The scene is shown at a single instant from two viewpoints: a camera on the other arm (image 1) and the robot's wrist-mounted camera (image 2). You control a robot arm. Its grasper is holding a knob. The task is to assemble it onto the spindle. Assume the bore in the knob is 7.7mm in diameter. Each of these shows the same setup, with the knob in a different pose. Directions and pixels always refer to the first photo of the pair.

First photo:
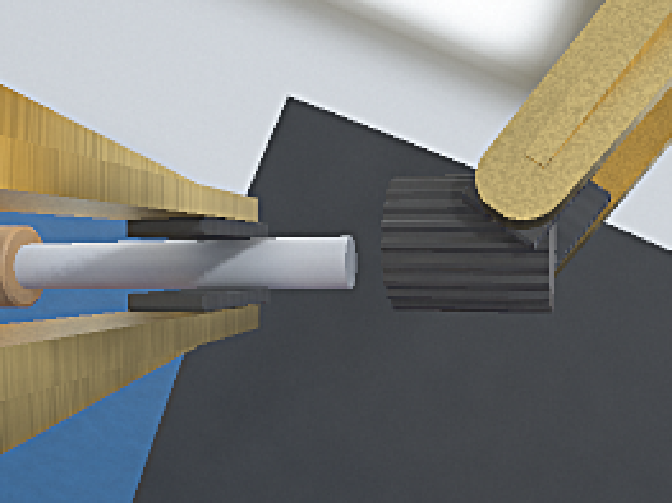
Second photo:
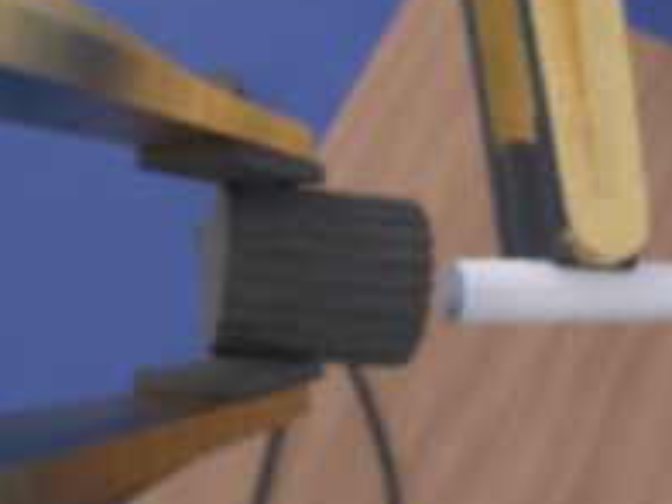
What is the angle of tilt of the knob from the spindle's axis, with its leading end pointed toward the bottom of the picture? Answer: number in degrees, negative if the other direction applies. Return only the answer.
-1
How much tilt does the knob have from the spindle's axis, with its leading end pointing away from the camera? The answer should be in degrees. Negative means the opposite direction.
+5
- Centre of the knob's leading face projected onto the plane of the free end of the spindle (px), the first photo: (350, 243)
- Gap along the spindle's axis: 7 mm

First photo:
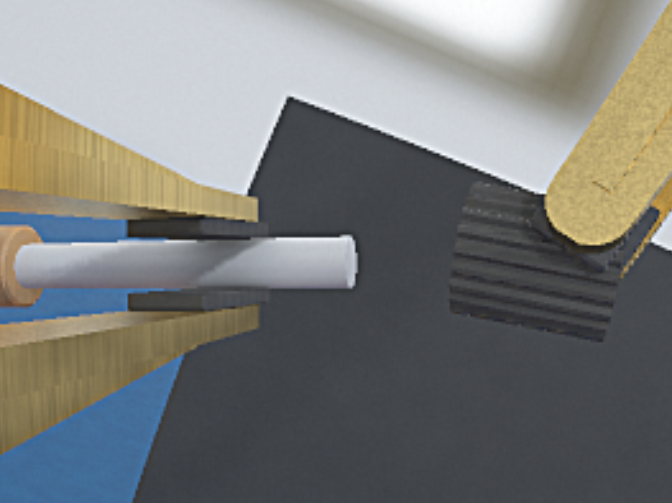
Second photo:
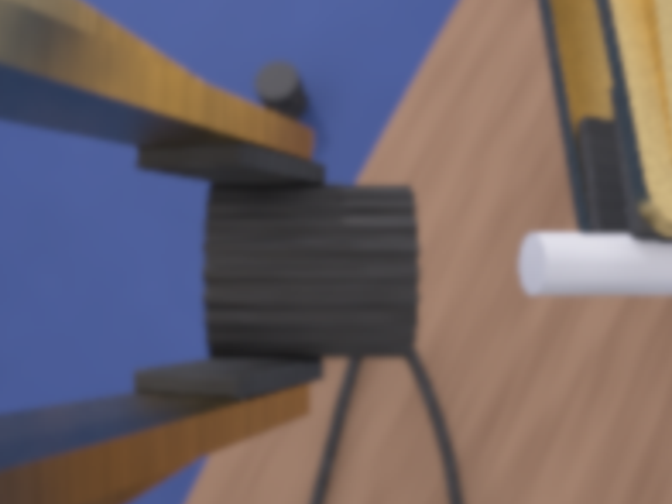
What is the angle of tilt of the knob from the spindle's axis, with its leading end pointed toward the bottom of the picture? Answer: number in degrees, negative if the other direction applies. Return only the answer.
-11
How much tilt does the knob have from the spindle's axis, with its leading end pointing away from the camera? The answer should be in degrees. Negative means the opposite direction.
+4
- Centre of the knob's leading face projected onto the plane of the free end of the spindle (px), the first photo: (353, 248)
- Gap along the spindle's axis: 16 mm

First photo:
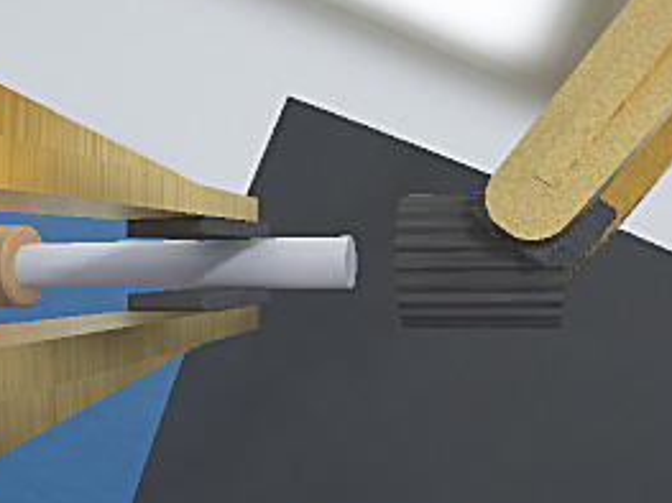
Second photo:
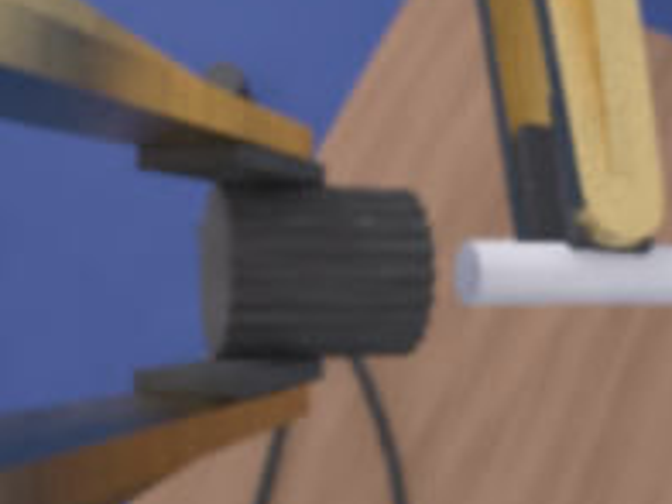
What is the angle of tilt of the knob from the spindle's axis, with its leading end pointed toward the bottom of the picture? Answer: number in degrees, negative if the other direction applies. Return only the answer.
0
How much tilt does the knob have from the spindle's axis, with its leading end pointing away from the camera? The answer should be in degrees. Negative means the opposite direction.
0
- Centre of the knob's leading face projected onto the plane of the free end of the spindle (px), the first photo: (350, 262)
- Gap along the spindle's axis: 8 mm

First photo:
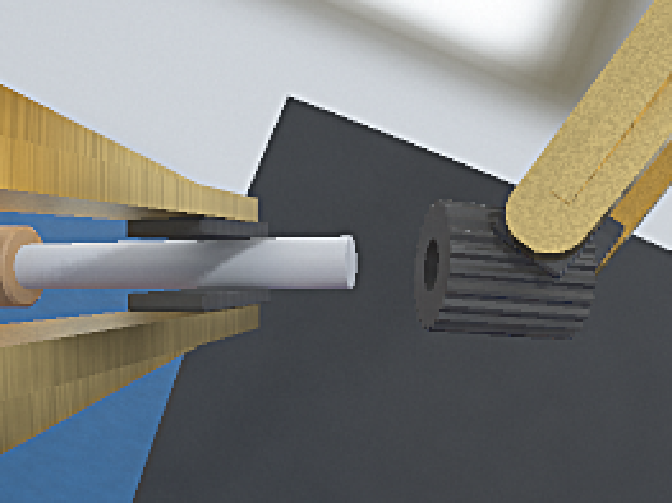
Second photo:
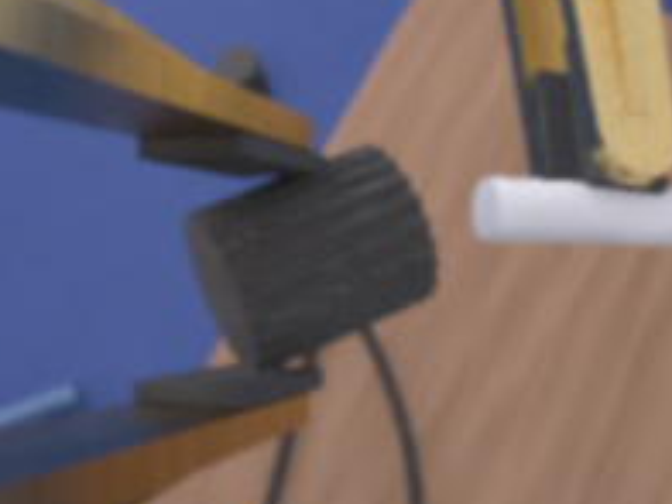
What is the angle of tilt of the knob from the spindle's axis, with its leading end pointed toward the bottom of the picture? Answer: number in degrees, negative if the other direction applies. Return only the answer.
-5
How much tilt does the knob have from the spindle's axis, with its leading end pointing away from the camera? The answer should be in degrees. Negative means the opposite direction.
-22
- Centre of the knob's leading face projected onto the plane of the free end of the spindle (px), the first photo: (353, 265)
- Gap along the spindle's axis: 11 mm

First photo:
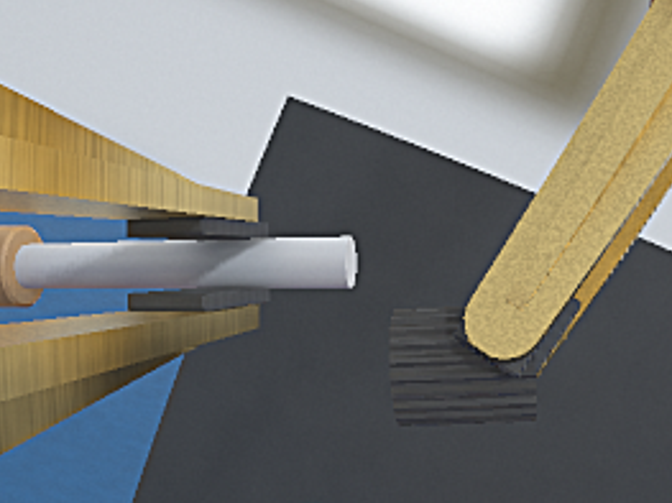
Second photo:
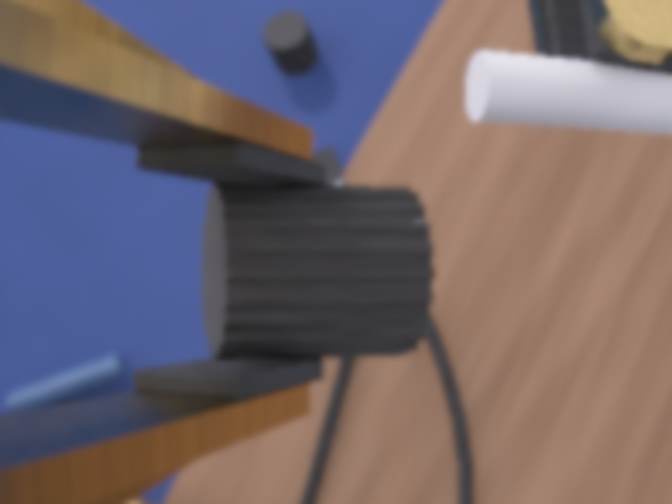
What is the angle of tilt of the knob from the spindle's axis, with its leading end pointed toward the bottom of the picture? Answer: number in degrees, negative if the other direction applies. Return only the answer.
+3
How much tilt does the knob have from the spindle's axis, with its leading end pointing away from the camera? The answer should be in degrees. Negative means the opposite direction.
-1
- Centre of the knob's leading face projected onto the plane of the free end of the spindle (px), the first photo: (371, 367)
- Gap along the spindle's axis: 4 mm
